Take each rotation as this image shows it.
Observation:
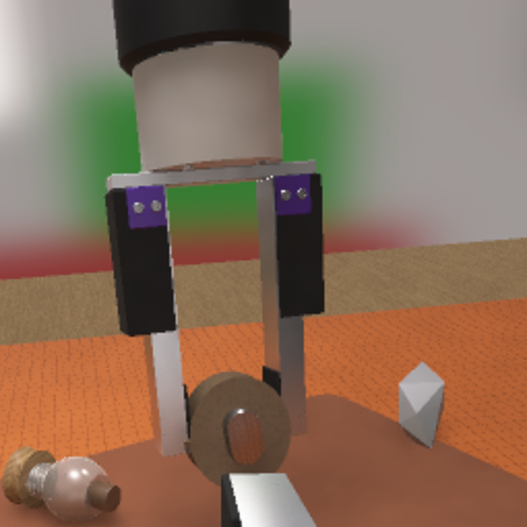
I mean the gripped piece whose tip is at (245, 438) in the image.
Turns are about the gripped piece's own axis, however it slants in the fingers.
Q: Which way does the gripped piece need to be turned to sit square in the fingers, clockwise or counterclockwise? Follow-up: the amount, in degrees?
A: 7 degrees clockwise
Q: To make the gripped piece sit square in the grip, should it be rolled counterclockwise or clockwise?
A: Clockwise
